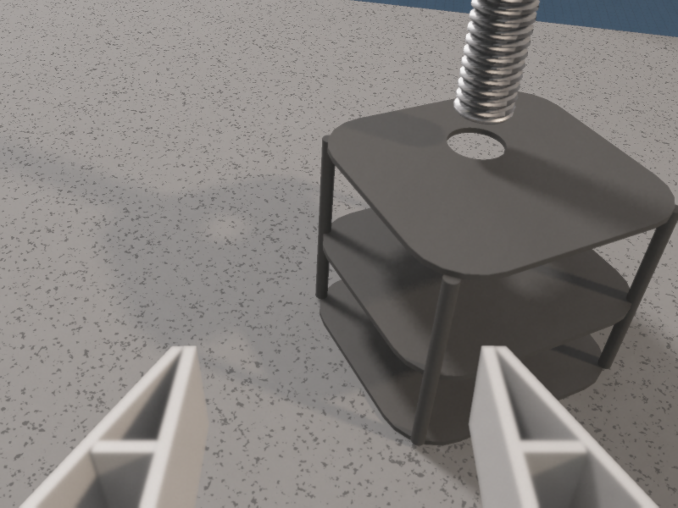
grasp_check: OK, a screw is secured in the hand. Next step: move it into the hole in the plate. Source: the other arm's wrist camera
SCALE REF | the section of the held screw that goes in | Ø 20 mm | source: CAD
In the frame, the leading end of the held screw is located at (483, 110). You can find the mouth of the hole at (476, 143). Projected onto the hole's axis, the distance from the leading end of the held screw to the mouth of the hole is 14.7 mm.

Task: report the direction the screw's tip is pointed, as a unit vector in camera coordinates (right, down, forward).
[-0.05, 0.76, 0.65]
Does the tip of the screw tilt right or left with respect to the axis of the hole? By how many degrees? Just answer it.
0.0 degrees
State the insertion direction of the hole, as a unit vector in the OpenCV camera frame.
[-0.05, 0.76, 0.65]
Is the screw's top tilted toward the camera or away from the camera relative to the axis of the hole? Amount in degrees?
0.0 degrees
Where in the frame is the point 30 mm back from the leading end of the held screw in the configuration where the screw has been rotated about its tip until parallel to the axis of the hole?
(501, 20)
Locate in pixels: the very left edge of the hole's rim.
(447, 137)
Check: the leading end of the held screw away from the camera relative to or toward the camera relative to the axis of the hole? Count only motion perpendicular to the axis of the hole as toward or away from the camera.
toward
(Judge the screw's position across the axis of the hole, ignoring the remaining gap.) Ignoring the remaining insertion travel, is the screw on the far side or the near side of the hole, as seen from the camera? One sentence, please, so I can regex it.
It is on the near side.
